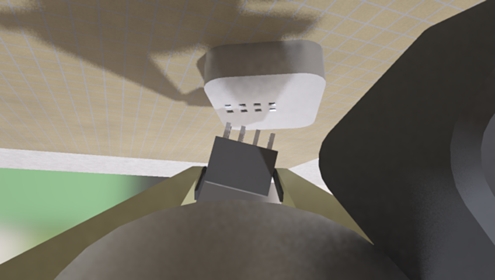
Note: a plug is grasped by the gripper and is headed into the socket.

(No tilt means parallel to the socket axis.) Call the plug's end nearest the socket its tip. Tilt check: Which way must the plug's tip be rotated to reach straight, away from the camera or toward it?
The tip must be rotated 5° away from the camera.
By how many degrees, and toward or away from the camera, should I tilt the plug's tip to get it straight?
5 degrees, away from the camera.
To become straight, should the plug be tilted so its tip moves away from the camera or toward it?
It should be tilted so its tip moves away from the camera.
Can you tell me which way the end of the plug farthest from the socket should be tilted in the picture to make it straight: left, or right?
Right
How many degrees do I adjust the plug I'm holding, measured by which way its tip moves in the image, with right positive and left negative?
-14°
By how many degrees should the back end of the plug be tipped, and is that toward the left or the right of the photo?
14°, toward the right.
